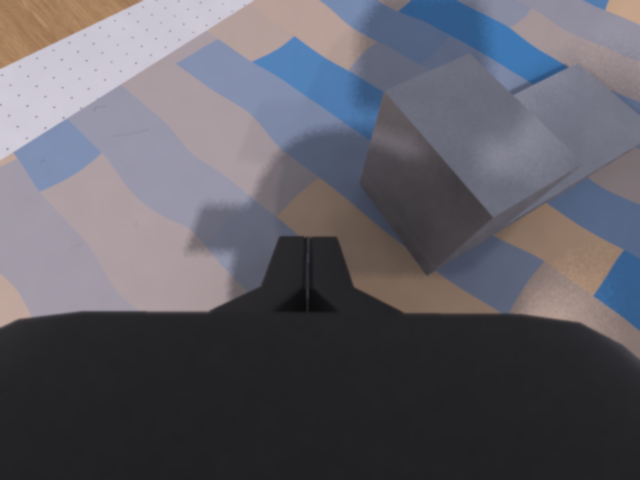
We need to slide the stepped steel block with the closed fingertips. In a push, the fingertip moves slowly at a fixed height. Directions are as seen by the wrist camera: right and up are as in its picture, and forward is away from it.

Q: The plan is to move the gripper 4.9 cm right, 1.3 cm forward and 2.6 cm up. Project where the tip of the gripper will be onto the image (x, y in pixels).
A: [448, 184]

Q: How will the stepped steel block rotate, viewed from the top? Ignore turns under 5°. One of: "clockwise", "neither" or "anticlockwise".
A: neither

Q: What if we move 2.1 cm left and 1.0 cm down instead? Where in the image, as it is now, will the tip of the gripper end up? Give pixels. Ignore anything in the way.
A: [240, 293]

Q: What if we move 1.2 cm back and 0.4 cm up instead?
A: [306, 249]

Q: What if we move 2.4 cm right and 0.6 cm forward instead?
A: [380, 260]

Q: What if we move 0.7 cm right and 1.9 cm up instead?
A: [329, 200]
